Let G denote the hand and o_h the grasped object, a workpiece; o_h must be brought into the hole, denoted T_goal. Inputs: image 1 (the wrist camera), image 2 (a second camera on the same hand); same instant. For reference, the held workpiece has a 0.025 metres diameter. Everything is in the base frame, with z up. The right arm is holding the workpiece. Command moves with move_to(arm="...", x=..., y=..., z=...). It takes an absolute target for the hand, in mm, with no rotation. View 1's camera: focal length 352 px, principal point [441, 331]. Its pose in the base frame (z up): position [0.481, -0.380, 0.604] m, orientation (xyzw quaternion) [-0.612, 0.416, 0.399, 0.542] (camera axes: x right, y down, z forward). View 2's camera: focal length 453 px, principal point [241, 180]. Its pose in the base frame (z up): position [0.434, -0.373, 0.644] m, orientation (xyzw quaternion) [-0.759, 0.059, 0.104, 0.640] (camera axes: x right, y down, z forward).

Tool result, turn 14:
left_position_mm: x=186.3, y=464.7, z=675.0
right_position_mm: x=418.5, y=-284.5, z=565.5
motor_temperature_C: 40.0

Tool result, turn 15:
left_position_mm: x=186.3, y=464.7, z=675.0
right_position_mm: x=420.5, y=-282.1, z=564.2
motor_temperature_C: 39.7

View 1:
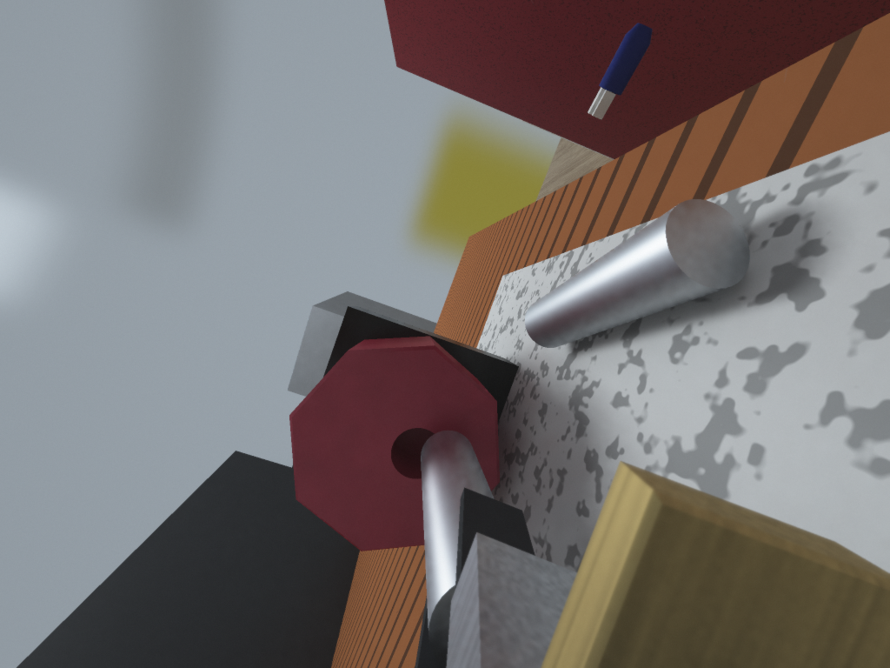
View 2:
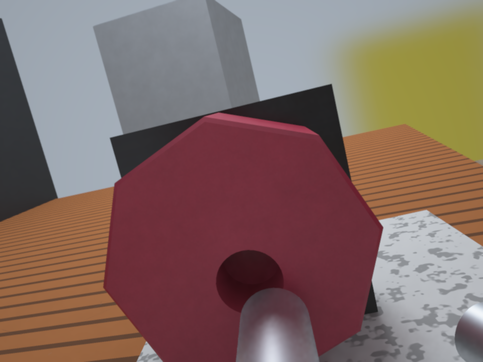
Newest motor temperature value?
39.7 C
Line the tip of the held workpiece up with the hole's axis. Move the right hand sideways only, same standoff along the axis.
move_to(arm="right", x=413.9, y=-282.1, z=576.7)
